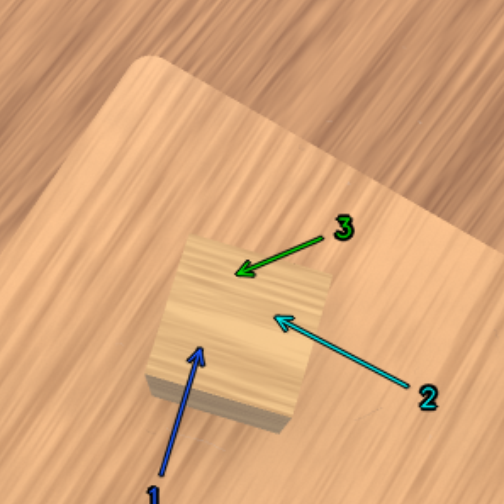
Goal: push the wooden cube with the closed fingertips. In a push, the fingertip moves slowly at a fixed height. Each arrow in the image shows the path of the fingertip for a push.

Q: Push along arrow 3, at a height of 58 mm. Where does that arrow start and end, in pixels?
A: From (321, 238) to (238, 273)

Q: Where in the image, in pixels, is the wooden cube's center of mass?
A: (236, 339)

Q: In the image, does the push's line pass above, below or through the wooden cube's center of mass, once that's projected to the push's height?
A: Above it

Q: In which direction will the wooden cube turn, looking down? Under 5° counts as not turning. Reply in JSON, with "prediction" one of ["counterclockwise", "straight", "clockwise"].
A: {"prediction": "counterclockwise"}
